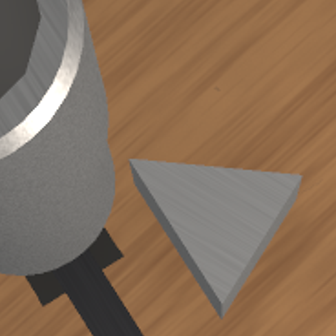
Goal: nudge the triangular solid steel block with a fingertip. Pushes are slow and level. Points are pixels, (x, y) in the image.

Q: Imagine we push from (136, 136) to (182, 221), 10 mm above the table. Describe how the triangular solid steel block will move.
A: It slides, and turns counterclockwise by about 40° (seen from above).

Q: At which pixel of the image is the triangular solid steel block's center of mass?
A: (217, 223)

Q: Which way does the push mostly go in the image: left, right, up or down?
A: down
